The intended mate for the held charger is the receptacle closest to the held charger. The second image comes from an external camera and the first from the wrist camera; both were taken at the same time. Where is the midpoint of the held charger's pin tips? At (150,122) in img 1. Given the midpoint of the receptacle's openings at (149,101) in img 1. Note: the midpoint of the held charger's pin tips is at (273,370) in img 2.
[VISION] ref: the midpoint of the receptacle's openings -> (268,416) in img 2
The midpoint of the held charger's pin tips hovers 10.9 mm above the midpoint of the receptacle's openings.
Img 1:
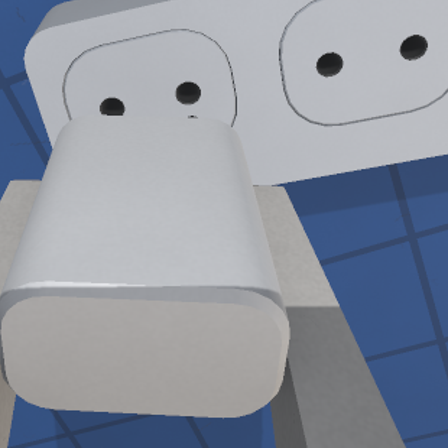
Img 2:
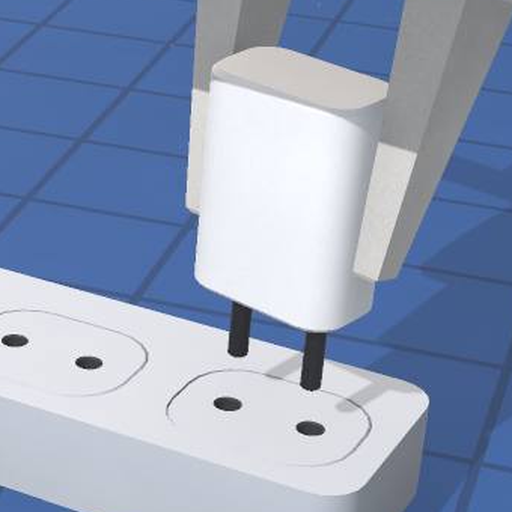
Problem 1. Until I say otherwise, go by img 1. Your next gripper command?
Roll the held charger 13.8° counterclockwise, as seen from its rear end. Then slide it straight in.
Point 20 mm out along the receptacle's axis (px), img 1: (149,140)
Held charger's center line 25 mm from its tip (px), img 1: (147,181)
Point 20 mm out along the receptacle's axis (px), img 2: (277,332)
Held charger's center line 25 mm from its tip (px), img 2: (284,263)
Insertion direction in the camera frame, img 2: [-0.02, 0.88, 0.47]
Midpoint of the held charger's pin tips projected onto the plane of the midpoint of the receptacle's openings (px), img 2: (268,415)
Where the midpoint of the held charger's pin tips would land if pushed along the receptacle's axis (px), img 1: (150,102)
